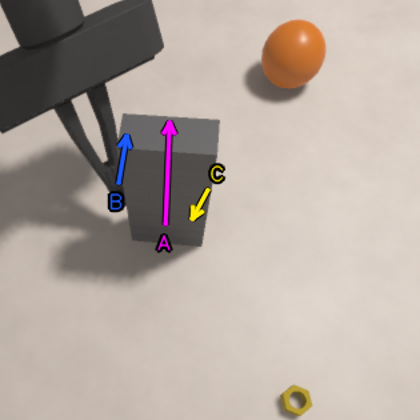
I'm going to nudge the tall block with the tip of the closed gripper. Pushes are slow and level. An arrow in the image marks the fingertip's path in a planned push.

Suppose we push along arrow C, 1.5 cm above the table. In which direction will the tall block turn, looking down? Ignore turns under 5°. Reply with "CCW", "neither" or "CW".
CW
